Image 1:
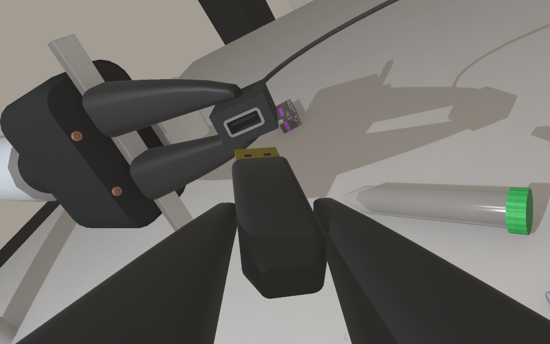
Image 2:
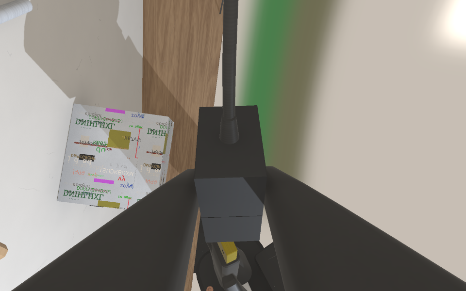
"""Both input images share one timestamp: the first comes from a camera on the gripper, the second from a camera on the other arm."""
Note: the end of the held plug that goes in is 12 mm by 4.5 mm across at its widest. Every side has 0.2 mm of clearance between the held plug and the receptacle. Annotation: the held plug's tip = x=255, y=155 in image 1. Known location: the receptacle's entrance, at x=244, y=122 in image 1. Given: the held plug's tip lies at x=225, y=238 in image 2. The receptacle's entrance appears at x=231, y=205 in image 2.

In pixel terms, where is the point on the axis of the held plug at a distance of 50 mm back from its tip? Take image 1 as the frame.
x=288, y=267

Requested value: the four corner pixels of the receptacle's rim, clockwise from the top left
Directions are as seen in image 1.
x=226, y=123, x=256, y=110, x=262, y=121, x=232, y=134

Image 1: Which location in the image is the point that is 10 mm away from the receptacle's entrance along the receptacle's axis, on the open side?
x=242, y=131

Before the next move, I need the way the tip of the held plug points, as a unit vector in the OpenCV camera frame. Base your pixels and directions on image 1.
[-0.16, -0.40, 0.90]

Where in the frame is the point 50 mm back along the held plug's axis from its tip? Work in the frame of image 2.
x=225, y=269

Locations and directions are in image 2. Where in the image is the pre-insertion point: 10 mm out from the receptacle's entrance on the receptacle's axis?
x=232, y=222

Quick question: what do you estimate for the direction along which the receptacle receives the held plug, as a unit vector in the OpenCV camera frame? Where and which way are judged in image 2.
[-0.01, -0.68, -0.73]

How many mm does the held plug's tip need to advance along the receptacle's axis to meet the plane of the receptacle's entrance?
30 mm

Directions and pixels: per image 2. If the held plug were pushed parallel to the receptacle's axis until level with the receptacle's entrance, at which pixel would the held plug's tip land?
x=222, y=193

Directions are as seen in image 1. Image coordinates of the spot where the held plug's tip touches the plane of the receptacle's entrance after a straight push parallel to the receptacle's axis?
x=257, y=124

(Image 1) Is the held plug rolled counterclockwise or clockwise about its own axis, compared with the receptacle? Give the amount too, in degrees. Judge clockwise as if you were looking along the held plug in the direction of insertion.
Clockwise, 23°

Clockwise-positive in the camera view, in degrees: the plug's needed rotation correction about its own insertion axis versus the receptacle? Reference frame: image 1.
-23°

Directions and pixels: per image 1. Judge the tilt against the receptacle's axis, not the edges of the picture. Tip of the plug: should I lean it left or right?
Right.

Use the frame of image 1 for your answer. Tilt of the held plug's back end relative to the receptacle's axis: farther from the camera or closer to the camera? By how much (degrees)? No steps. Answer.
Closer, 2°

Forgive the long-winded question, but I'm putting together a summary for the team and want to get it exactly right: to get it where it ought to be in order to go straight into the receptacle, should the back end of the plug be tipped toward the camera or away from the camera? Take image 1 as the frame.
Away

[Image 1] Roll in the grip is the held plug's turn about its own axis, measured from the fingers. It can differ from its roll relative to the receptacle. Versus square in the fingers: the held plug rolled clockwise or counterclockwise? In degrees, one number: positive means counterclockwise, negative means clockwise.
-2

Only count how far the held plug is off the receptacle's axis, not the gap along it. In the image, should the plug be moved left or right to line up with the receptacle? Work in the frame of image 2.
Right
